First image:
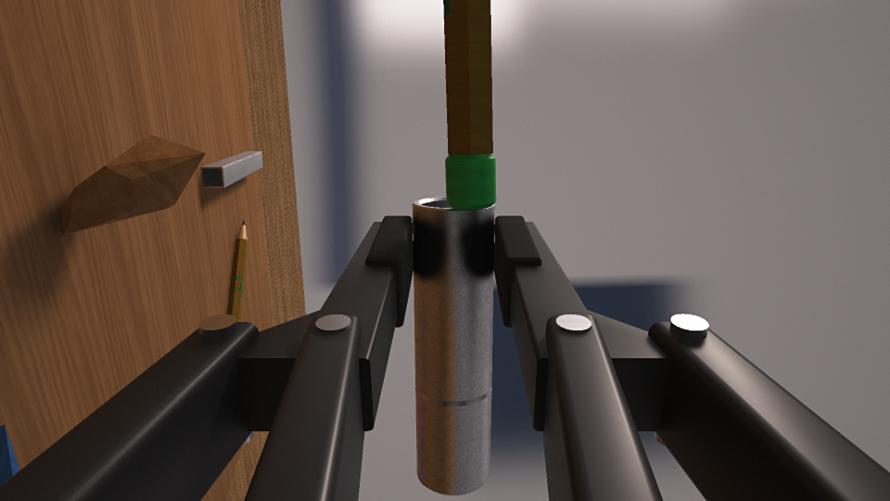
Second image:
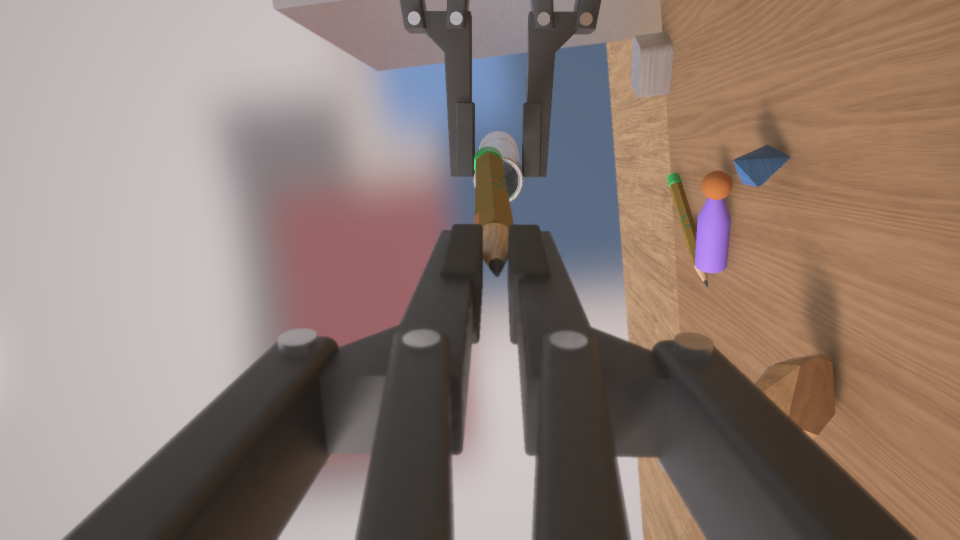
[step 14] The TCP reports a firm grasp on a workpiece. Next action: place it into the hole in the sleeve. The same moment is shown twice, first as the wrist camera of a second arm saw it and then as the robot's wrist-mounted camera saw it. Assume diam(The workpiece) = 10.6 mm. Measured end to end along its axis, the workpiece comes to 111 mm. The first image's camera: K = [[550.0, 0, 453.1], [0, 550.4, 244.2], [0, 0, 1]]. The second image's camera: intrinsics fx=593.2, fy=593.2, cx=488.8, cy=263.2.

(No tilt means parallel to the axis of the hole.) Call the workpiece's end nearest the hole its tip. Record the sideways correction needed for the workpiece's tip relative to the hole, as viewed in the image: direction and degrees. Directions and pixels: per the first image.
Left, 1.7°
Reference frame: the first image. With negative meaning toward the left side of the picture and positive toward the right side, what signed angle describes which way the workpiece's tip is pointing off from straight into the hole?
+1.7°
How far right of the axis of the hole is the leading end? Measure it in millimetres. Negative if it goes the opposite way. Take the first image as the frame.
3.9
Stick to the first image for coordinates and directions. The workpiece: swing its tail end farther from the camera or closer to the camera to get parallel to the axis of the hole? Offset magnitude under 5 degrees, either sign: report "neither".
neither
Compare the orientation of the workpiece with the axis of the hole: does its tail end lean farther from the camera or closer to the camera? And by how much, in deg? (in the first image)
1.3 degrees farther
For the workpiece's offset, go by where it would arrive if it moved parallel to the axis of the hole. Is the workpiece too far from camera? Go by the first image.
No
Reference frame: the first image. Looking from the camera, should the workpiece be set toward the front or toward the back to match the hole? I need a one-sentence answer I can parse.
It should be set toward the back.
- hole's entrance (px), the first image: (453, 202)
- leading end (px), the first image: (471, 206)
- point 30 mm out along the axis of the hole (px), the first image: (453, 63)
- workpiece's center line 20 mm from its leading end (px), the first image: (469, 109)
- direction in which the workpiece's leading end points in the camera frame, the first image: [0.03, 0.98, 0.20]
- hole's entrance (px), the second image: (498, 181)
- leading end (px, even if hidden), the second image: (488, 160)
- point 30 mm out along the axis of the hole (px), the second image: (498, 200)
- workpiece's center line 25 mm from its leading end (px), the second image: (489, 175)
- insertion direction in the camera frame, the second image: [0.01, -0.34, 0.94]
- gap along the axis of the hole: 0.3 mm
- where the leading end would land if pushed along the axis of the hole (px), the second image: (488, 159)
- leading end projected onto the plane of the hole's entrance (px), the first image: (471, 207)
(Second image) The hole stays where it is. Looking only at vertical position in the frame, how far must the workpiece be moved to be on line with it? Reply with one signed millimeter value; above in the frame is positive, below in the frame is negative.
-8.0 mm
